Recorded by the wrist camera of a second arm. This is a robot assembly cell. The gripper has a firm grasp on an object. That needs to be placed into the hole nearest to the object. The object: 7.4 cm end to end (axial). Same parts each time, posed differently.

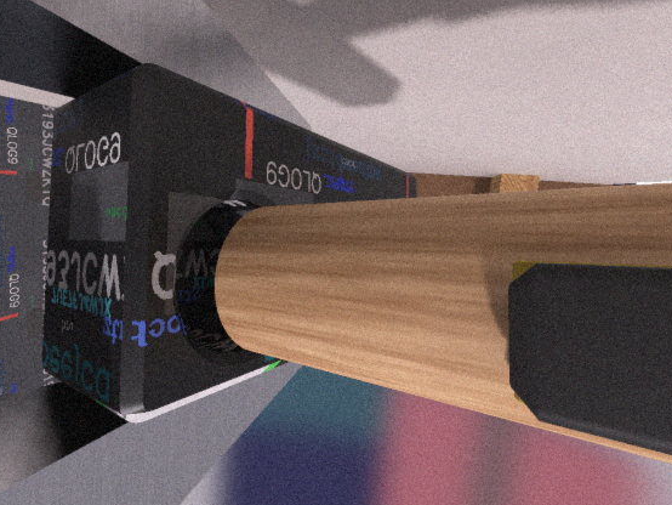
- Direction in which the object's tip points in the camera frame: [-0.80, 0.02, 0.60]

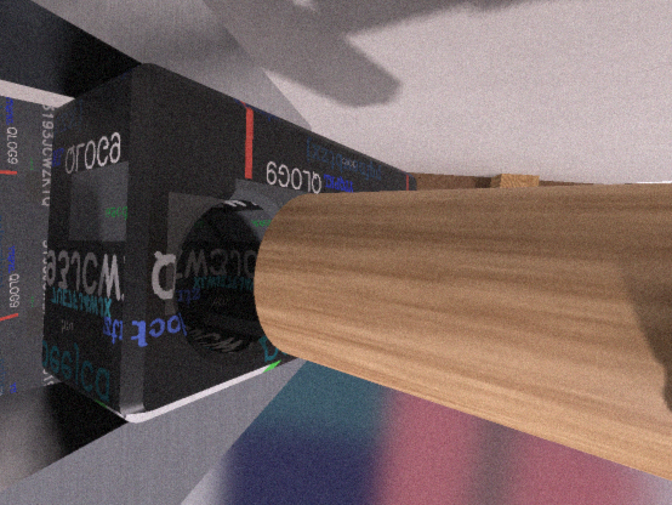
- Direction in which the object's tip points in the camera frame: [-0.78, -0.02, 0.63]

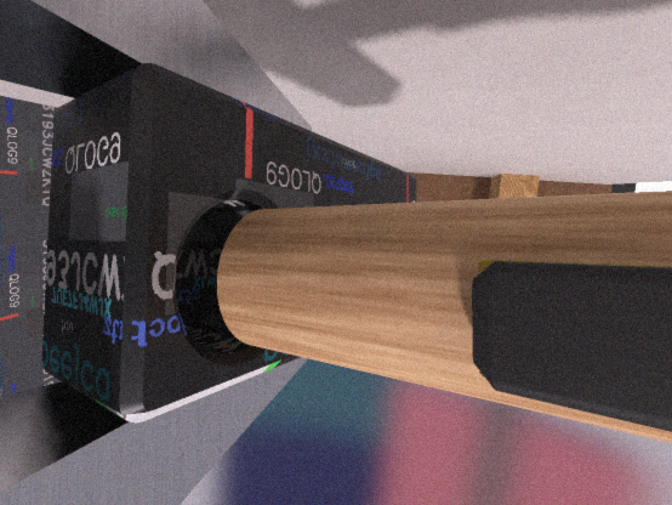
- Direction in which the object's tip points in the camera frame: [-0.83, 0.01, 0.56]
